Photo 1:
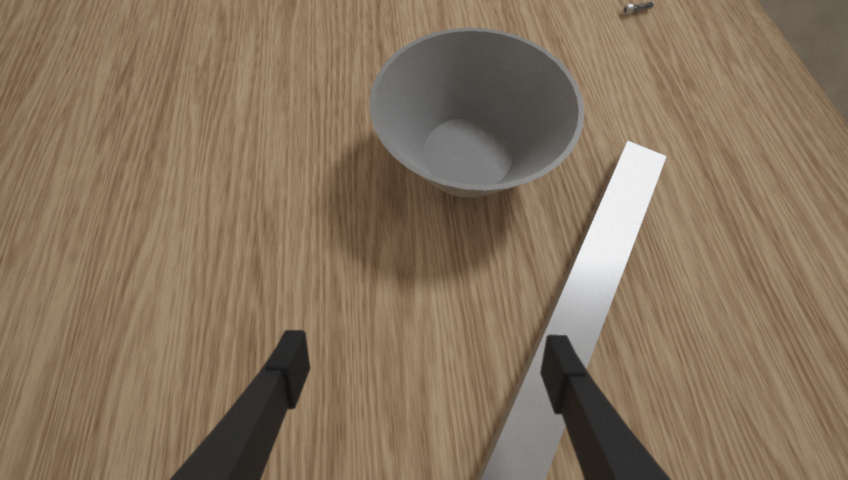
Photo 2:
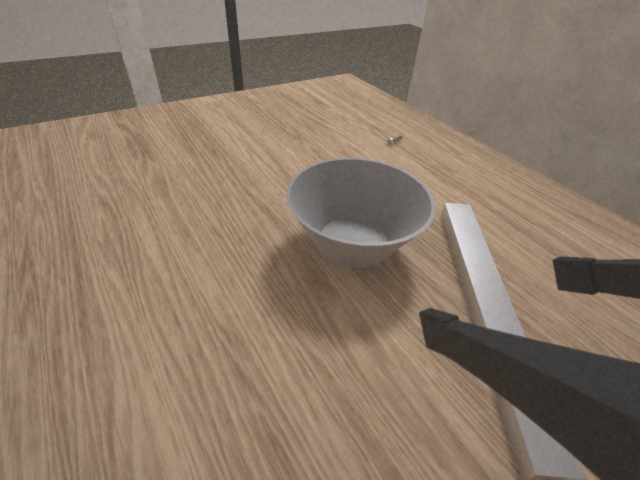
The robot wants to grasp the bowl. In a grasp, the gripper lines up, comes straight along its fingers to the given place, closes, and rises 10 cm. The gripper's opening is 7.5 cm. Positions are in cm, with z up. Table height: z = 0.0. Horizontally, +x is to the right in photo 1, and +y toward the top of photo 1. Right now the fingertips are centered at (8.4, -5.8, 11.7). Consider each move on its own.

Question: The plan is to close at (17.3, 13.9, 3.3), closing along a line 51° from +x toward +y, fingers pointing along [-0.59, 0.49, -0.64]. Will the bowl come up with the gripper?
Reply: No

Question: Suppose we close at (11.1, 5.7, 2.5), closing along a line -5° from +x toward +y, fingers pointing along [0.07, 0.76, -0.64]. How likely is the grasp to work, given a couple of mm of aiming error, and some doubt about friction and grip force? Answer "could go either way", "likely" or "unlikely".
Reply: unlikely
